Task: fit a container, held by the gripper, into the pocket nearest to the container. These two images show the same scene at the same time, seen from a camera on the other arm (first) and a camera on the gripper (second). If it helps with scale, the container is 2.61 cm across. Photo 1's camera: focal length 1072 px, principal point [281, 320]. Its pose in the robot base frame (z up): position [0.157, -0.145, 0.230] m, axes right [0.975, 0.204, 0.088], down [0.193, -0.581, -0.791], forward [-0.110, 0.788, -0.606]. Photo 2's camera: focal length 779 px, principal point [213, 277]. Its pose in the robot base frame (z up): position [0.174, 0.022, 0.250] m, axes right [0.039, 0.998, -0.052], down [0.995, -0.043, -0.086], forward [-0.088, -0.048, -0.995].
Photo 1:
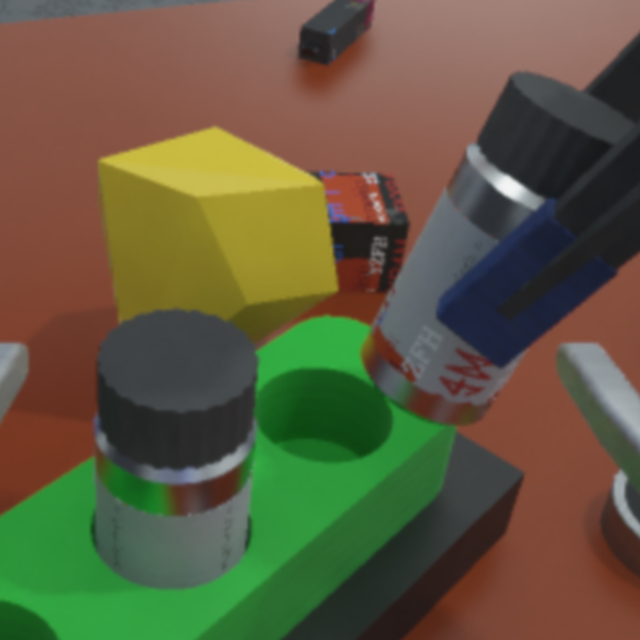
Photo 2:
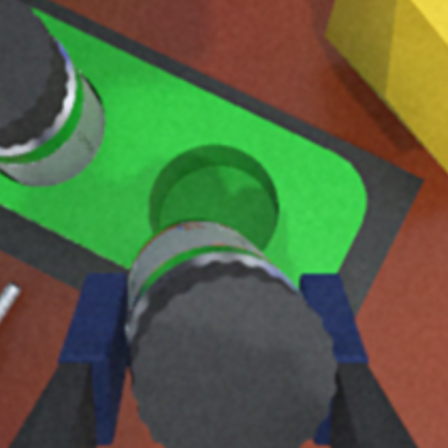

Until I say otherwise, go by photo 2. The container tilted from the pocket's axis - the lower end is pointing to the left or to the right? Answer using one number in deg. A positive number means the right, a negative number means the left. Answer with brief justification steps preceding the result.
Lower end at [195, 284]
50 mm back along its center line: [226, 357]
If it were straight, that would be at [166, 255]
The difference has a component of 59.1 px to the right
At about 7.69 px/mm, that's 59.1 / 7.69 = 7.7 mm
Its top leans asin(7.7 / 50) = 9° that way, so its lower end points to the left
Final answer: -9

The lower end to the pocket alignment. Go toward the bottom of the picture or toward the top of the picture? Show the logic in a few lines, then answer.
Lower end at [195, 284], pocket at [213, 208]
Gap along the axis ≈ 14.5 mm
Pushed straight in, it lands at [200, 290]
Its miss has a component of 81.3 px toward the bottom of the picture
Scale that way ≈ 4.67 px/mm
Offset = 81.3 / 4.67 = 17.4 mm
Final answer: up

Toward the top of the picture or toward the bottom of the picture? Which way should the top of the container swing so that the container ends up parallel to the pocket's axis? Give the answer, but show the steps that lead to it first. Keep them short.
Lower end at [195, 284]
50 mm back along its center line: [226, 357]
If it were straight, that would be at [166, 255]
The difference has a component of 101.3 px toward the bottom of the picture
At about 7.71 px/mm, that's 101.3 / 7.71 = 13.1 mm
Its top leans asin(13.1 / 50) = 15° that way, so its lower end points toward the top of the picture
Final answer: up

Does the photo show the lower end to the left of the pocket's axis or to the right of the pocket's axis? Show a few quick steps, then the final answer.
Lower end at [195, 284], pocket at [213, 208]
Gap along the axis ≈ 14.5 mm
Pushed straight in, it lands at [200, 290]
Its miss has a component of 12.6 px to the left
Scale that way ≈ 4.7 px/mm
Offset = 12.6 / 4.7 = 2.7 mm
Final answer: left
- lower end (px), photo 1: [419, 385]
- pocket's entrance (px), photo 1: [323, 412]
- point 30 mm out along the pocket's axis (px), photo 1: [341, 291]
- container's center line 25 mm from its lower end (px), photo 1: [481, 278]
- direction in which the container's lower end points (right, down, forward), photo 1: [-0.38, 0.78, 0.49]
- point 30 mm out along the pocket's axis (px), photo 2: [204, 179]
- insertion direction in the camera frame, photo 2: [0.05, 0.09, 0.99]
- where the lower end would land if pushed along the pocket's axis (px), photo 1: [407, 441]
